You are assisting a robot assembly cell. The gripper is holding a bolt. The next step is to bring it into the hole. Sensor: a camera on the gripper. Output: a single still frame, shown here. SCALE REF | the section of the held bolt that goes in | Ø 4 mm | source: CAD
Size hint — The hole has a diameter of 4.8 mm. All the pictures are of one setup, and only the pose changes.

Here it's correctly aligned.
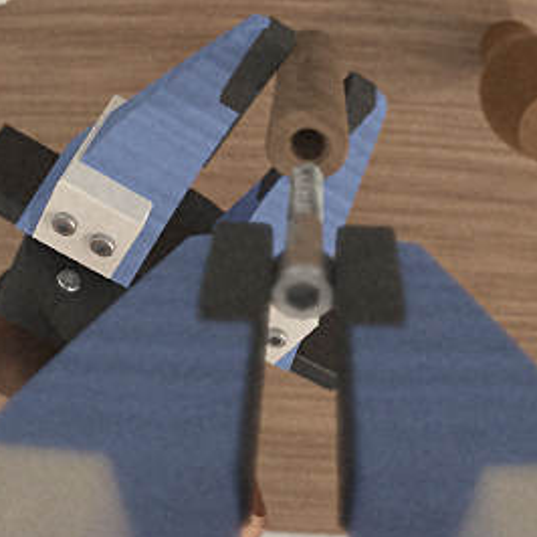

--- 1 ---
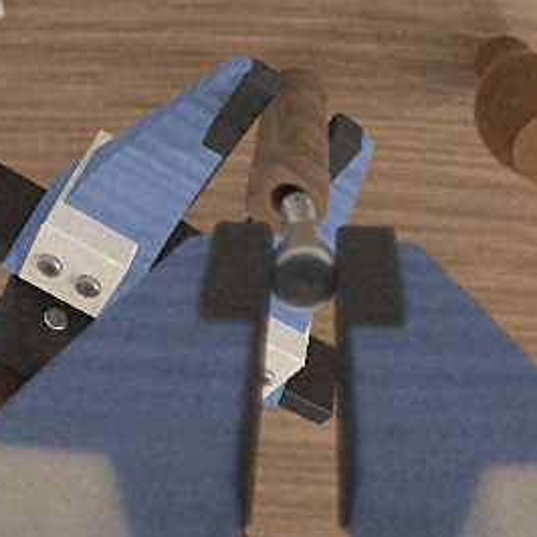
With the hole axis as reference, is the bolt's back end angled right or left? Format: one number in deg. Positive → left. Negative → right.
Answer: -2

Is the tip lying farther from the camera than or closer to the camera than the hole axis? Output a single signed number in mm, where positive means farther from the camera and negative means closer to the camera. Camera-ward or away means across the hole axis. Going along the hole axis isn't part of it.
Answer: -1.8
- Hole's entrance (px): [287, 202]
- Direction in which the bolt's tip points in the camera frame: [-0.03, -0.37, 0.93]
